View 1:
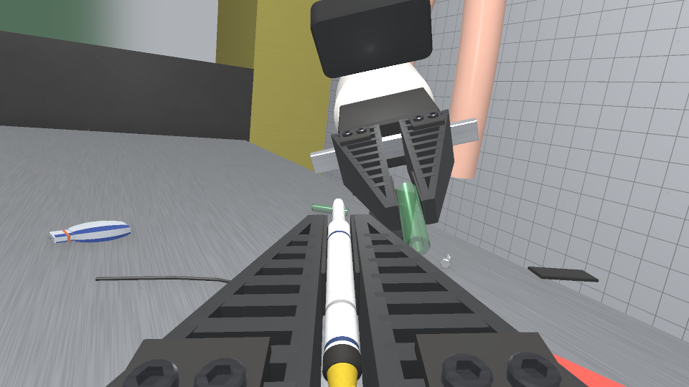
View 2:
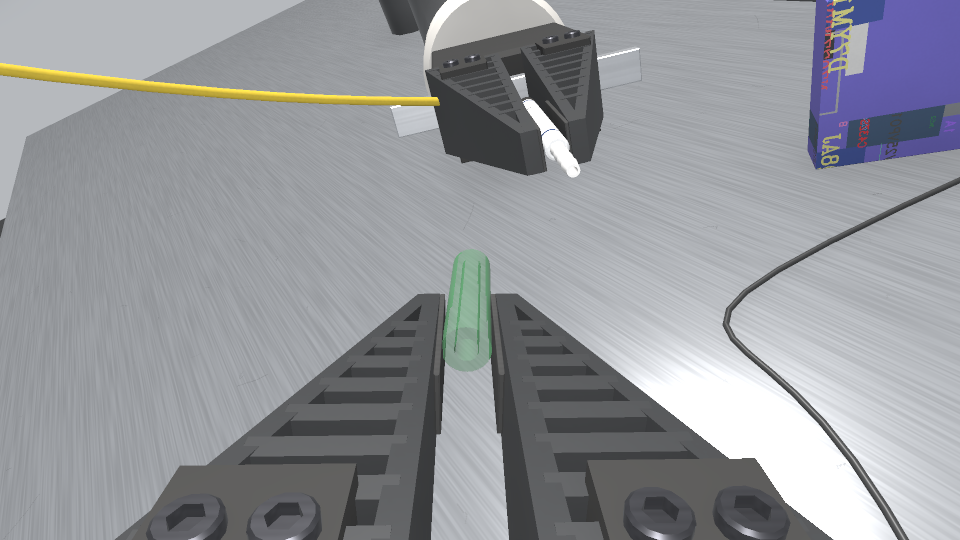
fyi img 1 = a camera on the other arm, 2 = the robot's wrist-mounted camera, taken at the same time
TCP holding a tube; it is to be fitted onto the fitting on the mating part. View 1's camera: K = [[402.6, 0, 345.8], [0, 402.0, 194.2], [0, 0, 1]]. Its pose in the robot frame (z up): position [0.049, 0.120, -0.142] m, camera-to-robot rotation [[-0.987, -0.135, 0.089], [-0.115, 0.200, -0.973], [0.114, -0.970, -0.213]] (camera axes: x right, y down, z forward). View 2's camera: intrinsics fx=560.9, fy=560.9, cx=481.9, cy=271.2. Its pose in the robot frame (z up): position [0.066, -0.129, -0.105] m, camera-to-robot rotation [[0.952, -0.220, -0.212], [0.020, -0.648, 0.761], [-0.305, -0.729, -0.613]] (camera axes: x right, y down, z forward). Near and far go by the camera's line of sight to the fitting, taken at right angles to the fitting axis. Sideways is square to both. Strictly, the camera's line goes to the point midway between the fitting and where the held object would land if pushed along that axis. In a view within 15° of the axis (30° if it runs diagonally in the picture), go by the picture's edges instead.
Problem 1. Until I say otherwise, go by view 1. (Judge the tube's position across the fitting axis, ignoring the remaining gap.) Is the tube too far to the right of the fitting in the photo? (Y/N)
Y
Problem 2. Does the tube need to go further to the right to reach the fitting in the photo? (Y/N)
N
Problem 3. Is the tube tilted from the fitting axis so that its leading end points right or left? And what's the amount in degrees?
5° left
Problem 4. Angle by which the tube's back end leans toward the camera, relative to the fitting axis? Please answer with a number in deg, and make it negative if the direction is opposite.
6
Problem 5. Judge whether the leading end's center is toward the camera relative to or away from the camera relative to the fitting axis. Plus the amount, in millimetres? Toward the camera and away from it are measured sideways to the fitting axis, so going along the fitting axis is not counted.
24.0 mm away
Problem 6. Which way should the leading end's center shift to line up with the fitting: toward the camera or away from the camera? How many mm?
24.0 mm toward
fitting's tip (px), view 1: (338, 202)
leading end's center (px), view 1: (417, 246)
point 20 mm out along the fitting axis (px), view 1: (337, 181)
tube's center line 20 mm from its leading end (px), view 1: (411, 216)
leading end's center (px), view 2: (471, 266)
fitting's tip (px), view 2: (573, 170)
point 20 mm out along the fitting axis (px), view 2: (595, 200)
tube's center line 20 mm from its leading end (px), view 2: (469, 300)
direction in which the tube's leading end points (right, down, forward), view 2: [0.00, -0.38, 0.93]
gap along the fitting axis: 0.9 mm
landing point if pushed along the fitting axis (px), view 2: (471, 264)
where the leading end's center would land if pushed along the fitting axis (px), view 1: (418, 247)
